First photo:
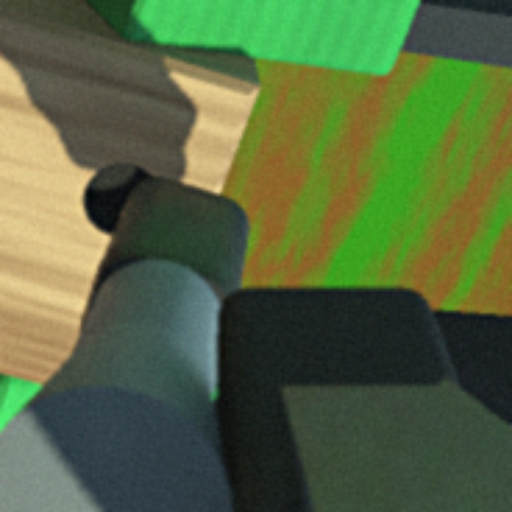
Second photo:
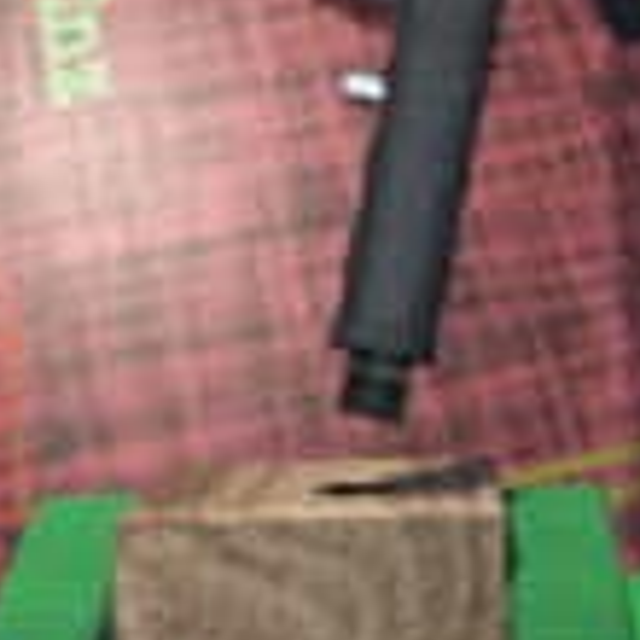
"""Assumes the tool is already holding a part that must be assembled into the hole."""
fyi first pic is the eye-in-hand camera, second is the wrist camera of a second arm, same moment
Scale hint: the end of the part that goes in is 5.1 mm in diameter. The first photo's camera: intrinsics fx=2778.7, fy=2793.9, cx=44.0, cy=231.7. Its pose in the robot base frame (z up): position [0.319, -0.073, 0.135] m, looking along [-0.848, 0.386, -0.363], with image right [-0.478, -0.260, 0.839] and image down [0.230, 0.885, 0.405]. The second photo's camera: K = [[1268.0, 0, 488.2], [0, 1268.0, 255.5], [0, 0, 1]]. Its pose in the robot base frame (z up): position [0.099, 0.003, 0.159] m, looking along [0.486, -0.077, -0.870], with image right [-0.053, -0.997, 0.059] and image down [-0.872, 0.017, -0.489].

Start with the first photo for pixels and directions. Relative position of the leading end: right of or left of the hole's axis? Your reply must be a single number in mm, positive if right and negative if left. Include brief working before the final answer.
Leading end at (183, 230), hole at (122, 200)
Gap along the axis ≈ 6.2 mm
Pushed straight in, it lands at (180, 198)
Its miss has a component of 57.9 px right
Scale that way ≈ 12.9 px/mm
Offset = 57.9 / 12.9 = 4.5 mm
Final answer: 4.5
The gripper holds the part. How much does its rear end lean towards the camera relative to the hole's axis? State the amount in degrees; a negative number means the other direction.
15
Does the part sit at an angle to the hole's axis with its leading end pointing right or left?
right
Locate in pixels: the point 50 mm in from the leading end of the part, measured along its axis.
(143, 368)
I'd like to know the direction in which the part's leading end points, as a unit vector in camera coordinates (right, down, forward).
[0.10, -0.16, 0.98]
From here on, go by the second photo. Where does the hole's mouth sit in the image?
(354, 489)
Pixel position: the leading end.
(368, 418)
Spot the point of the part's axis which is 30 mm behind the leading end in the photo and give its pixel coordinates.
(442, 51)
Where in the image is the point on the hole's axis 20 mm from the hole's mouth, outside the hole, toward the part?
(349, 240)
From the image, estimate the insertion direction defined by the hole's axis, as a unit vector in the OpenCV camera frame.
[0.02, 1.00, 0.01]
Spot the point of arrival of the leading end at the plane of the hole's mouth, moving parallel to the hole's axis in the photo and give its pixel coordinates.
(370, 499)
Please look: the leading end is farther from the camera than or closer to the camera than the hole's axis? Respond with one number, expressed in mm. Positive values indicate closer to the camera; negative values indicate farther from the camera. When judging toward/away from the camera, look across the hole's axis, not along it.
4.3
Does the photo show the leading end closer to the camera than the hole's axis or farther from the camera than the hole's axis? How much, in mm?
closer, 4.3 mm
